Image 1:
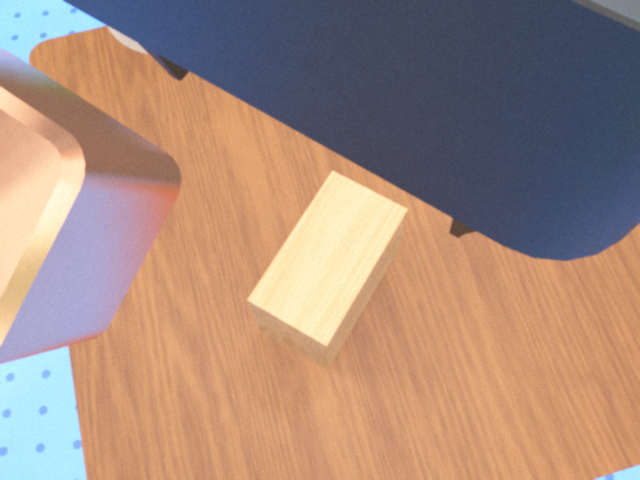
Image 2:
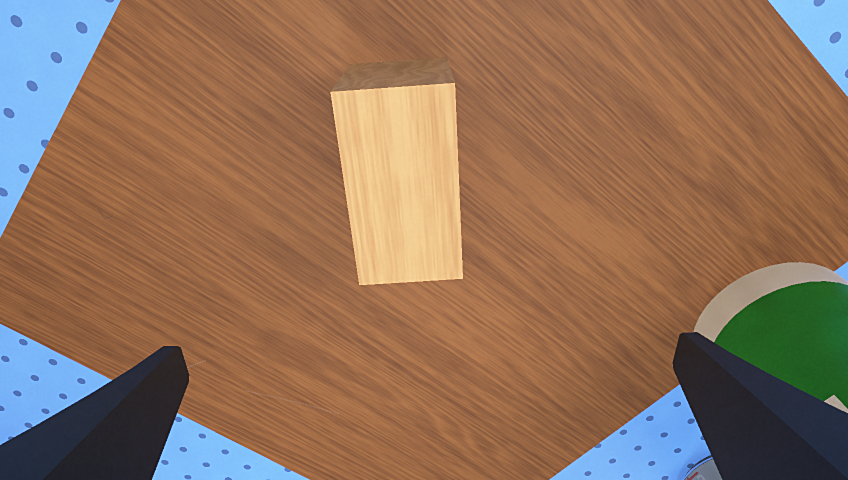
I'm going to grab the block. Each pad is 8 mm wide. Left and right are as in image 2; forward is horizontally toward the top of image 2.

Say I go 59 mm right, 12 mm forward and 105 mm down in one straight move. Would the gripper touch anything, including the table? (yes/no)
yes
